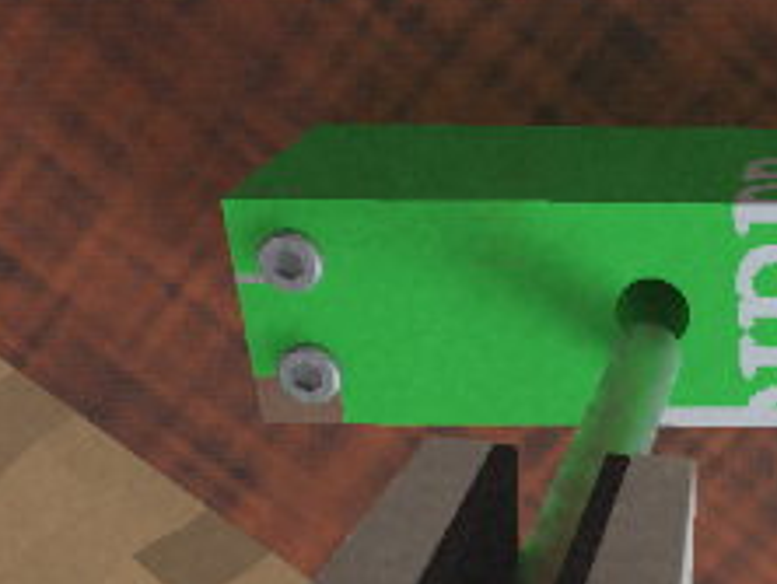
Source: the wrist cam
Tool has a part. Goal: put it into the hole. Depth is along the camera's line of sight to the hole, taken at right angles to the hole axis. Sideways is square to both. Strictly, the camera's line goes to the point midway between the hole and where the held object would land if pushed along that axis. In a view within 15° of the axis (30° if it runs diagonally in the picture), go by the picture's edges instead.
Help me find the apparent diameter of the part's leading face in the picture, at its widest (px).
66
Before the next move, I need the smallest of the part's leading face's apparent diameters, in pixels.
60
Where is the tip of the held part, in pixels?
[648, 353]
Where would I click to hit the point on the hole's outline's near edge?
[665, 280]
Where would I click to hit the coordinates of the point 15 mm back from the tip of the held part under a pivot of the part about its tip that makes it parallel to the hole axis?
[623, 417]
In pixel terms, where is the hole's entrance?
[652, 313]
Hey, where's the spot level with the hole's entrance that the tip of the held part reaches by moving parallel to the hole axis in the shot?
[650, 348]
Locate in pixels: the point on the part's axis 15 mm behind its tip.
[623, 415]
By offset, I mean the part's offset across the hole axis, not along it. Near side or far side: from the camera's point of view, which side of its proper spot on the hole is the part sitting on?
Far side
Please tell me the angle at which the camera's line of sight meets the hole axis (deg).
21
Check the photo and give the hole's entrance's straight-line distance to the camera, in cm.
16.2 cm
